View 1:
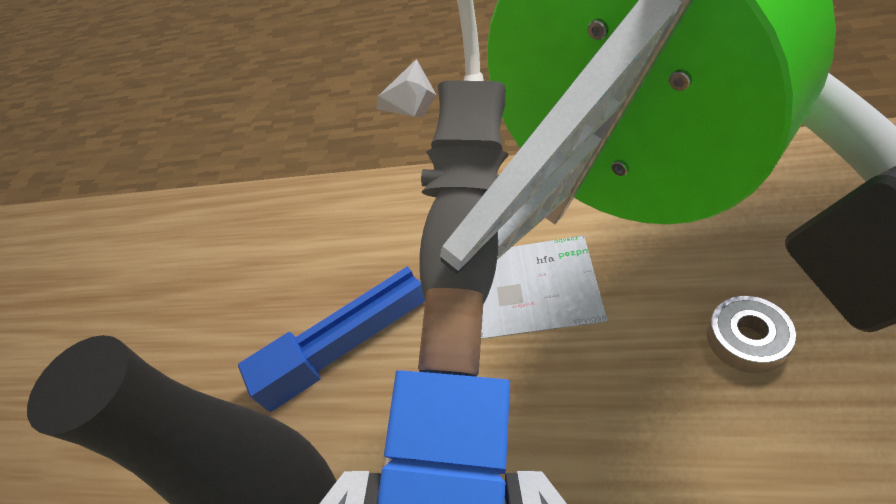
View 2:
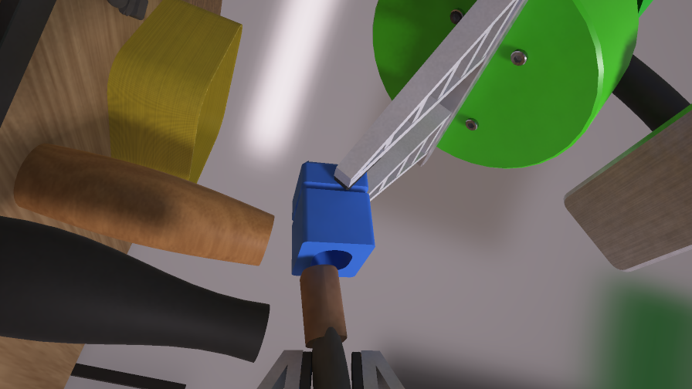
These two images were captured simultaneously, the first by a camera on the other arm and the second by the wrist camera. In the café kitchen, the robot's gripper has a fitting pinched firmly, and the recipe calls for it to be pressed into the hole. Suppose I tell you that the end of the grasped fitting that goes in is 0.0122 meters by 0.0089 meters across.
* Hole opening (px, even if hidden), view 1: [455, 384]
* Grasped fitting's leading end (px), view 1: [447, 373]
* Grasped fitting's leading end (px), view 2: [318, 273]
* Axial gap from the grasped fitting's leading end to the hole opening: 2.5 mm
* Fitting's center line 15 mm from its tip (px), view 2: [325, 336]
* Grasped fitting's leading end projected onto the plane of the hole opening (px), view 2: [318, 263]

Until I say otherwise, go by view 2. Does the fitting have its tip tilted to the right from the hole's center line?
No

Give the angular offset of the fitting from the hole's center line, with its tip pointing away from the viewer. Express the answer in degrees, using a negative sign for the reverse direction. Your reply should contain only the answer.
-1

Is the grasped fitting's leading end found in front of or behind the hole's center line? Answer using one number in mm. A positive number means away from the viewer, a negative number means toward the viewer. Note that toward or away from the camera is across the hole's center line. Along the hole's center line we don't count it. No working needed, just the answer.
1.3
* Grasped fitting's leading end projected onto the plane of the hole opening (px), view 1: [446, 386]

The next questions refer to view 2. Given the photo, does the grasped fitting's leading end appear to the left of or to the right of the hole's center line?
Left

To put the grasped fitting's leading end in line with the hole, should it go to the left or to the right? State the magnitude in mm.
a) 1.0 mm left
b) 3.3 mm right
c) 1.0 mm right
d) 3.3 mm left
b

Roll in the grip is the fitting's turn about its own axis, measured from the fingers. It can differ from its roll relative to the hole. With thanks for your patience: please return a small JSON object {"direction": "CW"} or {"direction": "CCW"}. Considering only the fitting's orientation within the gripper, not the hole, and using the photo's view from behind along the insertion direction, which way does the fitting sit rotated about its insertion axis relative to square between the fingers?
{"direction": "CW"}

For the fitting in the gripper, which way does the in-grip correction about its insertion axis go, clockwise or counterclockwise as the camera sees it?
counterclockwise
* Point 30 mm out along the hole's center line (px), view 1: [468, 243]
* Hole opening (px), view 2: [331, 261]
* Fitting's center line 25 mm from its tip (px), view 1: [458, 255]
